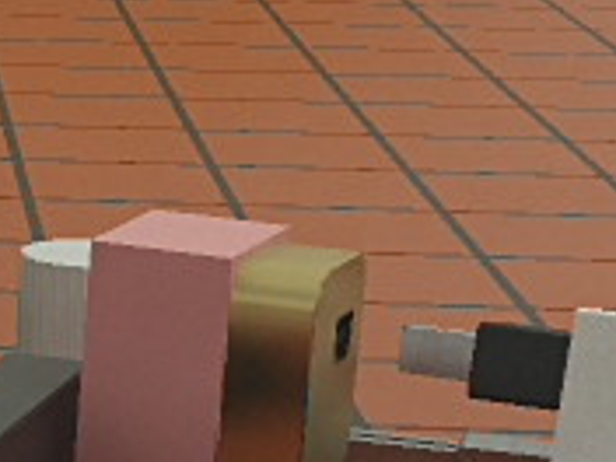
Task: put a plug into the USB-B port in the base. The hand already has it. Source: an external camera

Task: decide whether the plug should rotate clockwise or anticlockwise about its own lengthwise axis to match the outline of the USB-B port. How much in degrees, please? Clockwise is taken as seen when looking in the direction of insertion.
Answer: Unclear from this view: probably between 1° anticlockwise and 33° anticlockwise. I'd look again from closer, or from another side.

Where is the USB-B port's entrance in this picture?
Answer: [343, 337]

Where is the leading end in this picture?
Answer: [405, 348]

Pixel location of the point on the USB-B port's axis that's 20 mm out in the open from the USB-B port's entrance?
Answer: [468, 355]

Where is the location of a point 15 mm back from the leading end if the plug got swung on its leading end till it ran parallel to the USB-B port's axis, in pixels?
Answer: [501, 361]

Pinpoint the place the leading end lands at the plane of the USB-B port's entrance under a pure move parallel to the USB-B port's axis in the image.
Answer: [337, 338]
